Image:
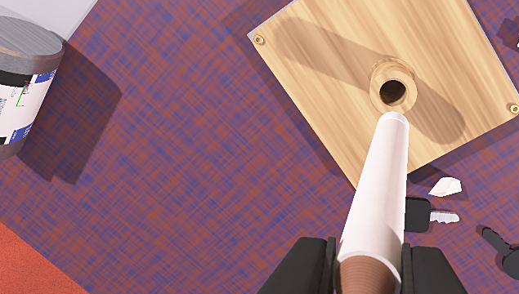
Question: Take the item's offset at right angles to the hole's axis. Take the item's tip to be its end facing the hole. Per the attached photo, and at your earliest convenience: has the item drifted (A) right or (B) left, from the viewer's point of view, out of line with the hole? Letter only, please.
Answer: B
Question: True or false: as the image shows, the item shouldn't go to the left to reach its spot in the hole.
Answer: True
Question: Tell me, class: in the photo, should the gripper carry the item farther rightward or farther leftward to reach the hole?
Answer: It should carry it farther rightward.
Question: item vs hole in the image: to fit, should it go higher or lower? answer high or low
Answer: high
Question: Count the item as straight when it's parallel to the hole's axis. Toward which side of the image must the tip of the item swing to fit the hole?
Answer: Left
